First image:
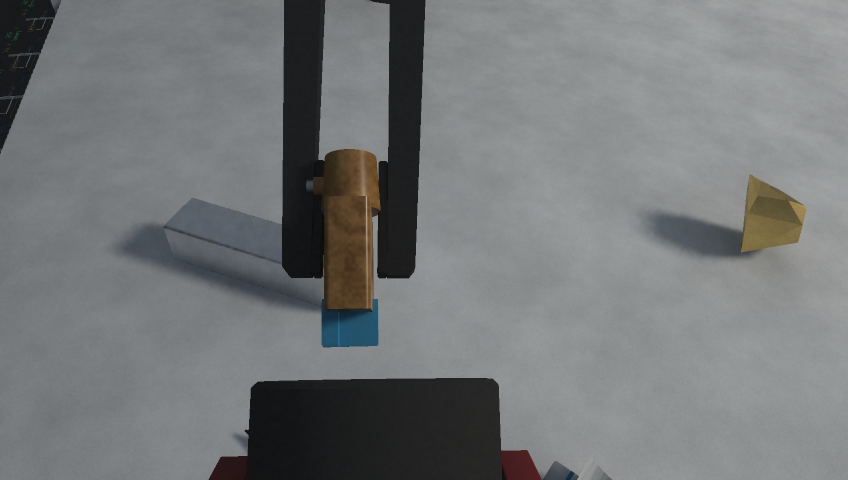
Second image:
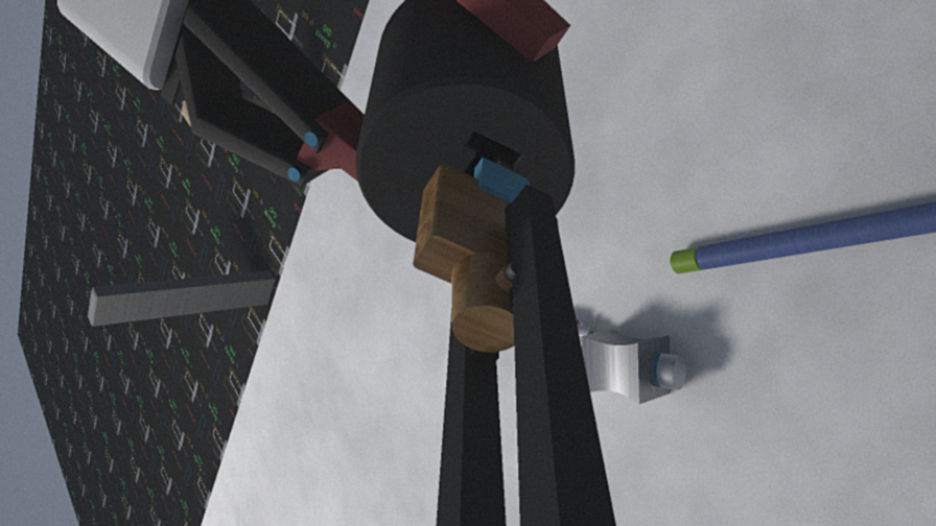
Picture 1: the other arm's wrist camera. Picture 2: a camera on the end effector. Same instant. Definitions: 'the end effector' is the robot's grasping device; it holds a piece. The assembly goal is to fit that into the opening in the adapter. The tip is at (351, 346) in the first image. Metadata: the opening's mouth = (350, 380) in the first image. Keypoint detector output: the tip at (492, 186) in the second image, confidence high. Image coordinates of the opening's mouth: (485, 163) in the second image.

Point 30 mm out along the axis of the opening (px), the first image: (351, 253)
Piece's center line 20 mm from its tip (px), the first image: (351, 263)
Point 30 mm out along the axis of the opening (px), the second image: (485, 245)
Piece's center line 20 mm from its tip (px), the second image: (490, 240)
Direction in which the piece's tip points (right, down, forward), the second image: [0.04, -0.67, 0.74]
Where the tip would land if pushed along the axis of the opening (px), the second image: (492, 166)
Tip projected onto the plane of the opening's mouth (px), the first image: (351, 380)

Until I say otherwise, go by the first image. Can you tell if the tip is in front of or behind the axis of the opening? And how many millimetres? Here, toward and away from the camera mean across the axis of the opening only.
2.1 mm behind

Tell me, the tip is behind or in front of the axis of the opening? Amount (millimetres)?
2.1 mm behind

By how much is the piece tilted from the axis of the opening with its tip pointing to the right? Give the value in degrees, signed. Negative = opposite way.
1

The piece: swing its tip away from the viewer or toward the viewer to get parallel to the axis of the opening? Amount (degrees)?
2° toward

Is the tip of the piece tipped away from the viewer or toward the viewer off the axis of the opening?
Away

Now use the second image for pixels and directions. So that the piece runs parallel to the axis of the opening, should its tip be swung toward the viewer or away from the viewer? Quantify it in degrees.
2° toward

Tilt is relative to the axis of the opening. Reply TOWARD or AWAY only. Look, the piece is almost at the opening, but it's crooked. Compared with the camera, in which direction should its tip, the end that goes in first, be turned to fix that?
TOWARD
